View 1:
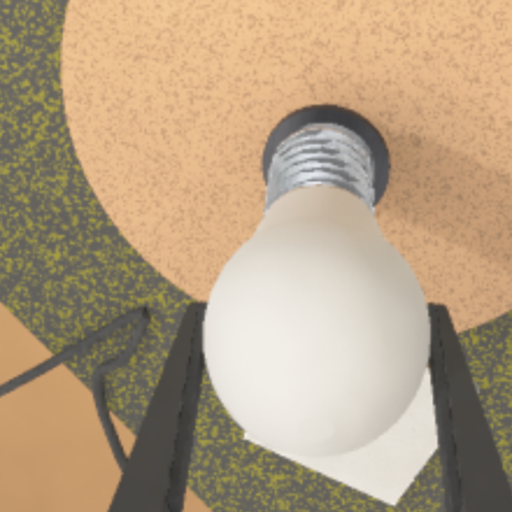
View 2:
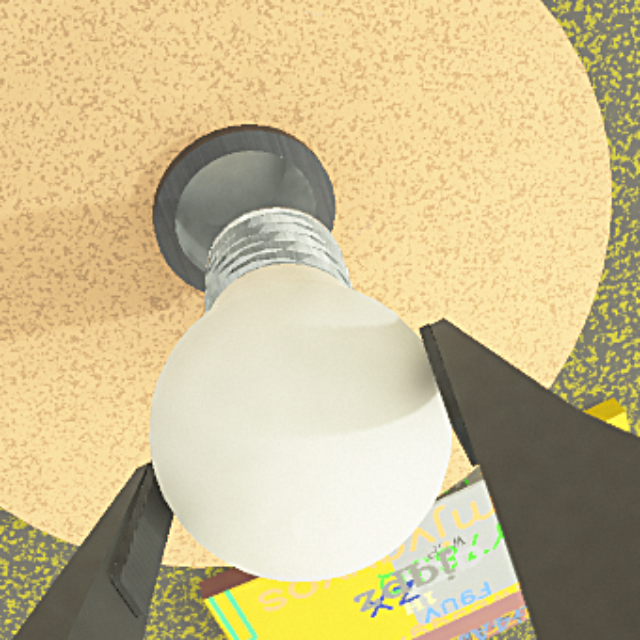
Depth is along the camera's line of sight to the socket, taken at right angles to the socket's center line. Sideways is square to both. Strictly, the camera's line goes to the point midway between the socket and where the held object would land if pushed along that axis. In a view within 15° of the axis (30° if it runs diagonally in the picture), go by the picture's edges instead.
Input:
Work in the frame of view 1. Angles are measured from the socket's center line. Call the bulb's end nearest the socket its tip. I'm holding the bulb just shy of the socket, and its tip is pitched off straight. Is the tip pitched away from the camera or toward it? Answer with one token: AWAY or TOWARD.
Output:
TOWARD
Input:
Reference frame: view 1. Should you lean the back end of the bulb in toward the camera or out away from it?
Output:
toward
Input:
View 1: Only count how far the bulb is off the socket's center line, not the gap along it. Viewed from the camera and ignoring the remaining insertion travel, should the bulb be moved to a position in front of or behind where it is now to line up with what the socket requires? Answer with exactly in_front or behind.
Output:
behind
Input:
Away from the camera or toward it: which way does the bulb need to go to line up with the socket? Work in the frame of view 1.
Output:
away
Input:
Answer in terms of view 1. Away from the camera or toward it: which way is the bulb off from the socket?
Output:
toward
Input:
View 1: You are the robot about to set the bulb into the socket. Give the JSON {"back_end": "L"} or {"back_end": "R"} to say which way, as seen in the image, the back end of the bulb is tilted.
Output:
{"back_end": "R"}
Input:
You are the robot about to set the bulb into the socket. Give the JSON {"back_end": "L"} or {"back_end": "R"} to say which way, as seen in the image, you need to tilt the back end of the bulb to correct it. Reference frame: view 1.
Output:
{"back_end": "L"}
